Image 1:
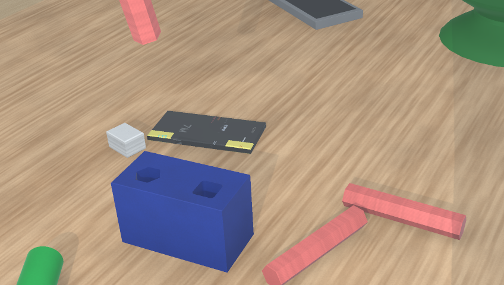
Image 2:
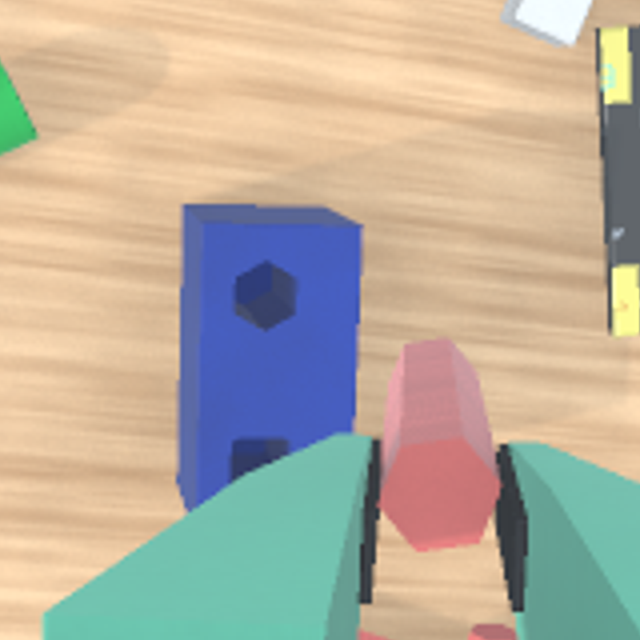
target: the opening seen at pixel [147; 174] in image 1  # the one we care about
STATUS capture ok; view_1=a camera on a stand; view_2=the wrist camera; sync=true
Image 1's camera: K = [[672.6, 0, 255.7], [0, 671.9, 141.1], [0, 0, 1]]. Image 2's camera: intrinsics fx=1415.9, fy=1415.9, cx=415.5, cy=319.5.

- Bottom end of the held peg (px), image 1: [147, 36]
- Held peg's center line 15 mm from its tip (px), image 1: [138, 9]
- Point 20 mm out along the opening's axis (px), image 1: [142, 141]
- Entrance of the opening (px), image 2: [265, 296]
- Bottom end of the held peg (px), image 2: [432, 378]
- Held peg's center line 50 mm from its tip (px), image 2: [437, 459]
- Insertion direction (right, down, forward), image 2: [-0.25, -0.17, 0.95]
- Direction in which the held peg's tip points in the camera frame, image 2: [0.00, -0.15, 0.99]
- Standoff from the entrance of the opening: 71 mm
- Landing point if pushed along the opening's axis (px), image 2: [339, 302]
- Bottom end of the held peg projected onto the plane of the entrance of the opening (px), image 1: [164, 160]

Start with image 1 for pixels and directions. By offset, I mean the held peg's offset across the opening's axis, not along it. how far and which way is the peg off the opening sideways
10 mm right

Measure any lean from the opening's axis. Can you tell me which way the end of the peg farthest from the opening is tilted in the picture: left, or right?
Left

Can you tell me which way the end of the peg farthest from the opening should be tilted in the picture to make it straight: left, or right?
Right

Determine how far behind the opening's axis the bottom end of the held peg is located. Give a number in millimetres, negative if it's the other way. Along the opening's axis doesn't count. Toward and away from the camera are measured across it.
11

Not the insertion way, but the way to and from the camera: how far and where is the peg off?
11 mm too far from the camera

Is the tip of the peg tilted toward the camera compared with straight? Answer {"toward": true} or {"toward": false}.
{"toward": false}

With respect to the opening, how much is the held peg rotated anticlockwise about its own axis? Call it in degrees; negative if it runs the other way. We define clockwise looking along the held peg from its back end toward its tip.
-19

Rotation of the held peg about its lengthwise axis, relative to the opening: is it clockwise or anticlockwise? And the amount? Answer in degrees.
Clockwise, 19 degrees
